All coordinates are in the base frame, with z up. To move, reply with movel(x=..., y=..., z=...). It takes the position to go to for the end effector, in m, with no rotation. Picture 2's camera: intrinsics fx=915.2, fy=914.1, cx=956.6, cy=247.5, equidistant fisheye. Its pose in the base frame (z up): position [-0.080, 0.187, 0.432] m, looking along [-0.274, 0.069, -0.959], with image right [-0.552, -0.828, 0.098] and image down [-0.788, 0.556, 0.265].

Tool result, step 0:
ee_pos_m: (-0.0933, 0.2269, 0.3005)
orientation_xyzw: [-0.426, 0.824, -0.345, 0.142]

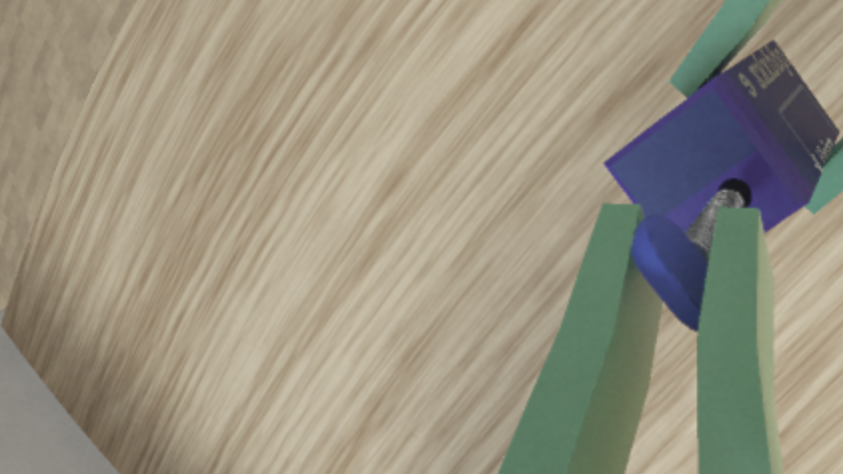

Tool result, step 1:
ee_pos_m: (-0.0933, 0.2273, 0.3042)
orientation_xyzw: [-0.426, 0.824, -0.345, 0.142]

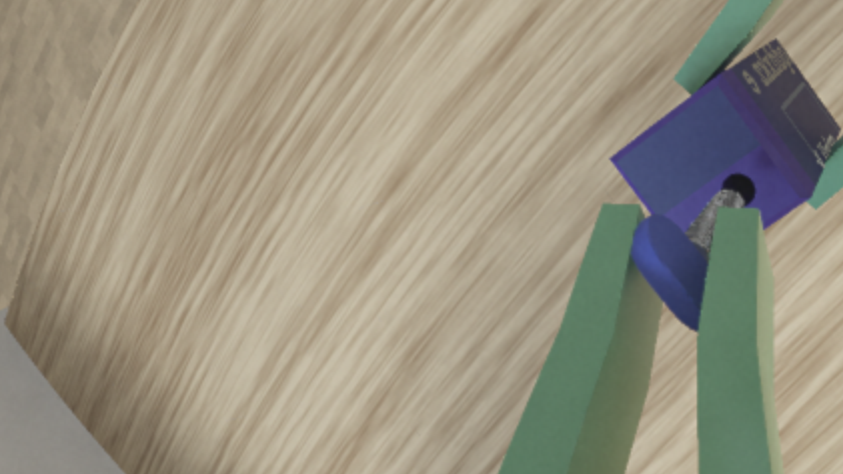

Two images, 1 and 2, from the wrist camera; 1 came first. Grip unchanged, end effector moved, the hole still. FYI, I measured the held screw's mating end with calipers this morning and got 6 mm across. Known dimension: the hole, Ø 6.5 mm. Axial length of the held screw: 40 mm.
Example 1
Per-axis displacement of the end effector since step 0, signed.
(0.0000, 0.0004, 0.0037)

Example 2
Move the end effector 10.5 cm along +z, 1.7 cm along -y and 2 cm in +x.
movel(x=-0.0733, y=0.2103, z=0.4092)
